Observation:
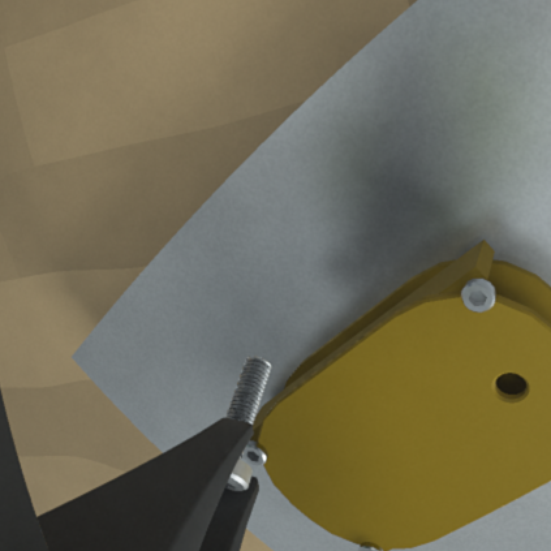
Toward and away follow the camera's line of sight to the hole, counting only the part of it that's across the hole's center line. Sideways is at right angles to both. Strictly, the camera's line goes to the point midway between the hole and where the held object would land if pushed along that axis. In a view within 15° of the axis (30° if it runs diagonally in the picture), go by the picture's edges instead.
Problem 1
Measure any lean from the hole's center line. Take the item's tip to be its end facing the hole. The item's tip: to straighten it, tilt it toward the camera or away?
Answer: Away, by 24°.

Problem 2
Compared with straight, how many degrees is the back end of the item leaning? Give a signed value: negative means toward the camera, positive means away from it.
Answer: +24°

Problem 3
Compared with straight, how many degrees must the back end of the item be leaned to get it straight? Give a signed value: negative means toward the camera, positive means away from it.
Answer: -24°

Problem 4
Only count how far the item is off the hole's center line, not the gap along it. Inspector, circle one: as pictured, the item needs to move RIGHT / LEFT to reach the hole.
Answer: Right

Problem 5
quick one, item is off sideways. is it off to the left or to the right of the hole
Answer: to the left

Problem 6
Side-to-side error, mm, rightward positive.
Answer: -42 mm
